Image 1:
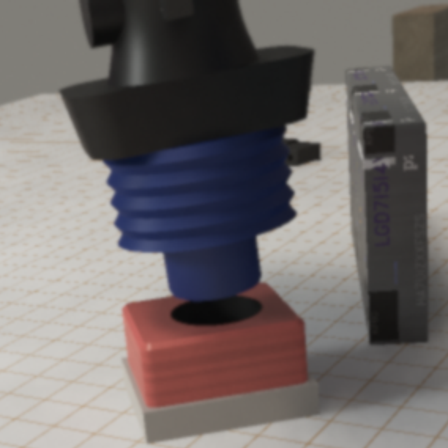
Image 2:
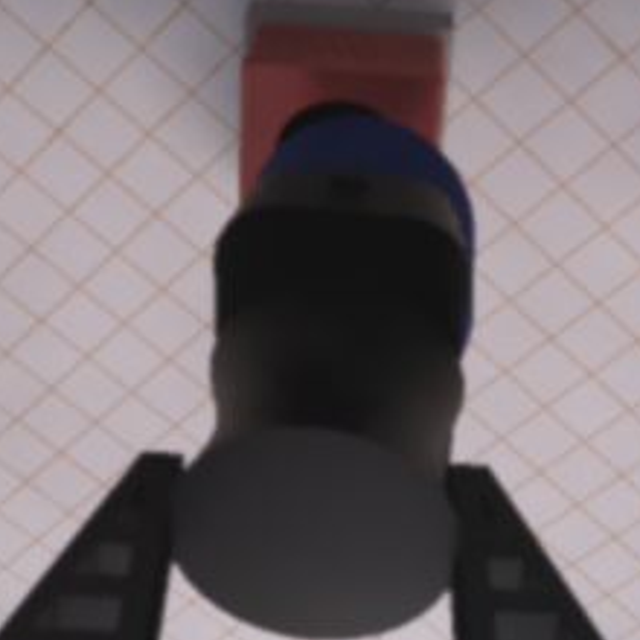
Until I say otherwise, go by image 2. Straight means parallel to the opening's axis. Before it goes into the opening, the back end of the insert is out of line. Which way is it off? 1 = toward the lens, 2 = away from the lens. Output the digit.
2
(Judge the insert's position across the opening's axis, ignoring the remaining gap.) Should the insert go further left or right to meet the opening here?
left
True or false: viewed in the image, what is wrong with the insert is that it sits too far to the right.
True
